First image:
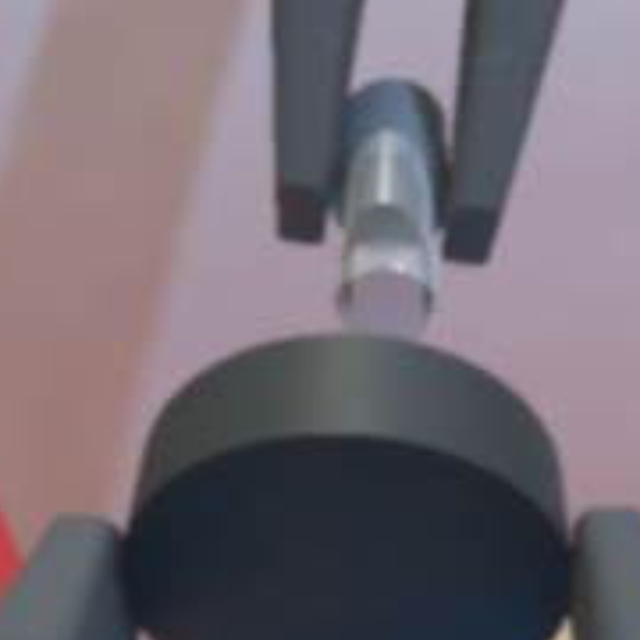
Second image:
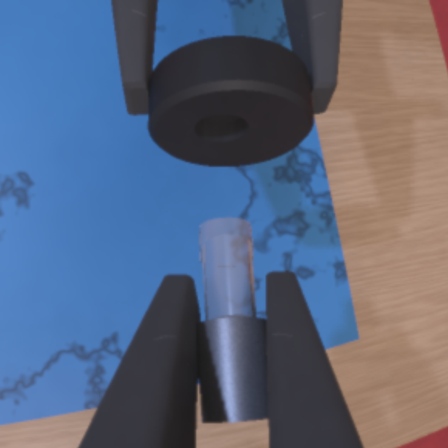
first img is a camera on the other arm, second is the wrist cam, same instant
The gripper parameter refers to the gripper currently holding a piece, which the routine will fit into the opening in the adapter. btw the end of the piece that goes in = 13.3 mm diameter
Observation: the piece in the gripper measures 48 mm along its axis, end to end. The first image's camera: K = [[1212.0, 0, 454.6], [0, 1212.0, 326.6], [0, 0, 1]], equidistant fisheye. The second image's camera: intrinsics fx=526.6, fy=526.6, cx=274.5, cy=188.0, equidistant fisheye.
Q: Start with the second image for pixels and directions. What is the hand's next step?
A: It's lined up and straight, so guide it straight in.
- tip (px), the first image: (386, 307)
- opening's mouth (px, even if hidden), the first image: (377, 468)
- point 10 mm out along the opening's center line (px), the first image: (379, 407)
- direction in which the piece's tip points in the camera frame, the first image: [0.02, 0.62, -0.78]
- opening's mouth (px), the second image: (221, 128)
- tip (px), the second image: (225, 225)
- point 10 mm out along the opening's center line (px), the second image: (223, 160)
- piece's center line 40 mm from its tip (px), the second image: (235, 385)
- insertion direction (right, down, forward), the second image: [-0.09, -0.92, 0.39]
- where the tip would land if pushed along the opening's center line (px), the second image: (220, 128)
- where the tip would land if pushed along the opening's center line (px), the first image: (380, 466)
